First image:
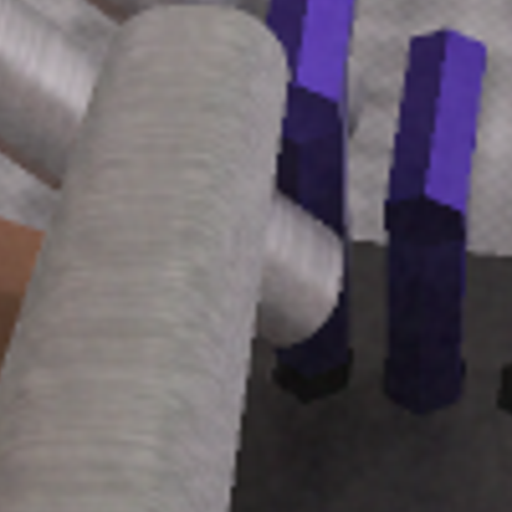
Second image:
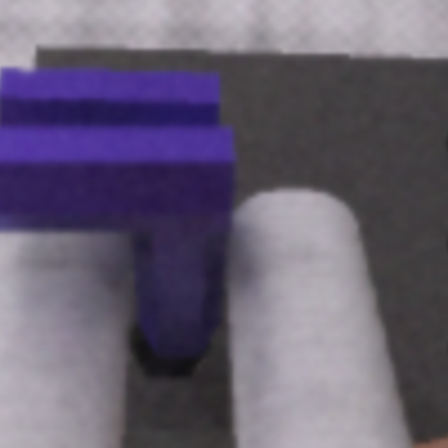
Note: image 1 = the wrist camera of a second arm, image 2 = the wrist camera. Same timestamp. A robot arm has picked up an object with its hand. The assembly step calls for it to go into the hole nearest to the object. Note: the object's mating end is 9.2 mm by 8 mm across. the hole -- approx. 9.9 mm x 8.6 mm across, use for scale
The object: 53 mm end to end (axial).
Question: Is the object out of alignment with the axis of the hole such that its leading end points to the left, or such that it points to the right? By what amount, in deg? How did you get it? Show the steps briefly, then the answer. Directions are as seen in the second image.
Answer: Leading end at (179, 323)
50 mm back along its center line: (179, 172)
If it were straight, that would be at (179, 170)
The difference has a component of 0.0 px to the right
At about 11.74 px/mm, that's 0.0 / 11.74 = 0.0 mm
Its back end leans asin(0.0 / 50) = 0° that way
Answer: 0°

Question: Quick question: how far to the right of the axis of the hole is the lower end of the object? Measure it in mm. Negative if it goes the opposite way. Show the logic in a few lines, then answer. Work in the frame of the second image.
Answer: Leading end at (179, 323), hole at (169, 341)
Gap along the axis ≈ 6.2 mm
Pushed straight in, it lands at (179, 337)
Its miss has a component of 9.7 px to the right
Scale that way ≈ 8.71 px/mm
Offset = 9.7 / 8.71 = 1.1 mm
Answer: 1.1
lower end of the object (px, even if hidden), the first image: (313, 344)
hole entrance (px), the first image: (311, 364)
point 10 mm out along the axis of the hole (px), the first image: (309, 316)
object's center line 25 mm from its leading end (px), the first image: (308, 214)
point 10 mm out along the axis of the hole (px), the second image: (168, 318)
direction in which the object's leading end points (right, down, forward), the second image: [0.00, 0.31, 0.95]
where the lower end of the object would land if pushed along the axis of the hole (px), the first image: (314, 373)

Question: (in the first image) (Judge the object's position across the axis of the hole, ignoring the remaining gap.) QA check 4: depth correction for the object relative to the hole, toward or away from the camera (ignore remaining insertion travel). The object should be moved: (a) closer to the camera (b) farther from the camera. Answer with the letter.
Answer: b

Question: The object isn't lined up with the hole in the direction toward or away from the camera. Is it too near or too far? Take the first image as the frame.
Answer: Too near
